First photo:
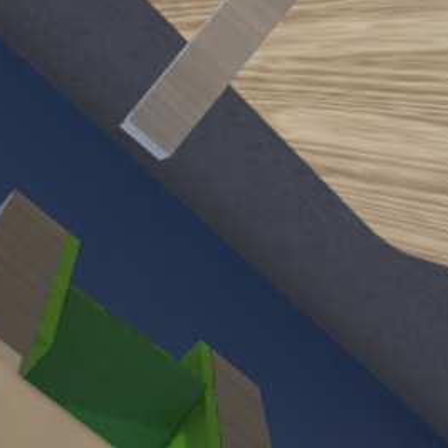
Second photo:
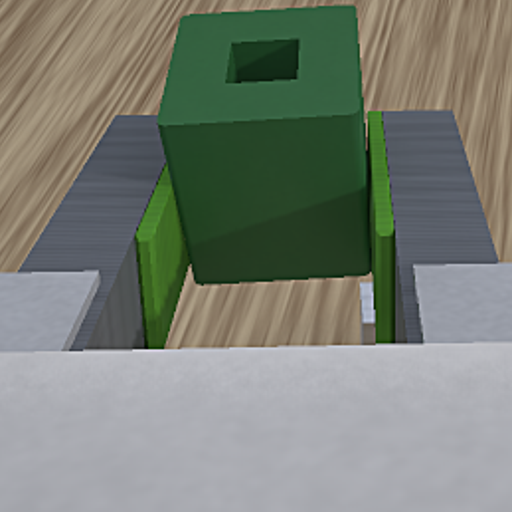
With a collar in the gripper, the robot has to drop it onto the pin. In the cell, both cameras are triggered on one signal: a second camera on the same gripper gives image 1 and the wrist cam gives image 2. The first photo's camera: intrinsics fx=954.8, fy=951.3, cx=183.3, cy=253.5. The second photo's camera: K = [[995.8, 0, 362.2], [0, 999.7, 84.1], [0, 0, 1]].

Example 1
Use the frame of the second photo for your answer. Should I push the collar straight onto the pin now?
No. Tilt the collar's back end 3° right, pivoting on its leading end. Turn it 2° counterclockwise, as seen from its back end. Shift the collar 11 mm right and 3 mm to the far side. Then guide it straight on.
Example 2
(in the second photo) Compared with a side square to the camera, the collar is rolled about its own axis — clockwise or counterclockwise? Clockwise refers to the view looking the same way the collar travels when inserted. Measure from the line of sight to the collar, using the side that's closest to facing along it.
clockwise
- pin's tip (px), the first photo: (144, 140)
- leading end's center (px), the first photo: (126, 325)
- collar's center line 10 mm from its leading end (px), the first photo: (72, 400)
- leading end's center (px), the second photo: (286, 219)
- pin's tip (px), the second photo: (386, 301)
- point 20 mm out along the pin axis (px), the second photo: (388, 180)
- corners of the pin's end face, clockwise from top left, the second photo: (360, 282), (409, 280), (414, 320), (363, 322)
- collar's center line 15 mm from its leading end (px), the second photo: (270, 108)
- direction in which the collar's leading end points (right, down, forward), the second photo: [0.06, 0.80, 0.60]
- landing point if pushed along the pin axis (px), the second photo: (294, 323)
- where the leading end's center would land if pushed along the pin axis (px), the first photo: (224, 203)
